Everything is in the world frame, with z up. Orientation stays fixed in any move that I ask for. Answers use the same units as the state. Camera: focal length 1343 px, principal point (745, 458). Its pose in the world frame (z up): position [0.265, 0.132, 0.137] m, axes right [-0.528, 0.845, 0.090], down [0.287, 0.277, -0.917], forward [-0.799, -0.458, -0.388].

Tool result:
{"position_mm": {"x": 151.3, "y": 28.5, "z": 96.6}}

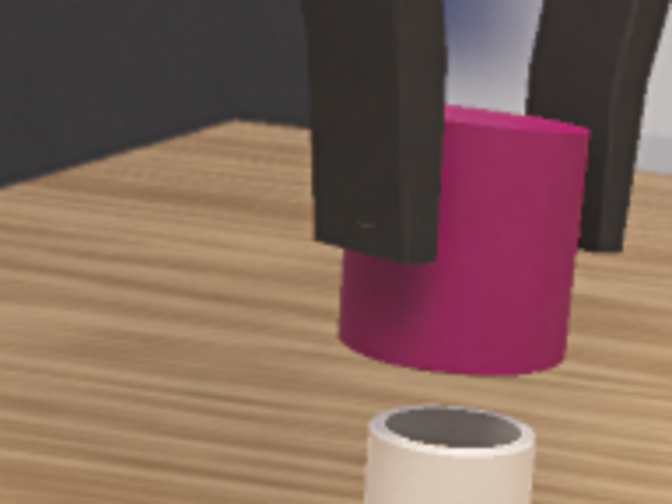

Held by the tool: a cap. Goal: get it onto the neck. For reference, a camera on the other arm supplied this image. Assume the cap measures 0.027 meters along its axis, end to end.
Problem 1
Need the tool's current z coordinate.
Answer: 96.6 mm
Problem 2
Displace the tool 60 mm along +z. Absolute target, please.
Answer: {"x": 151.3, "y": 28.5, "z": 156.6}
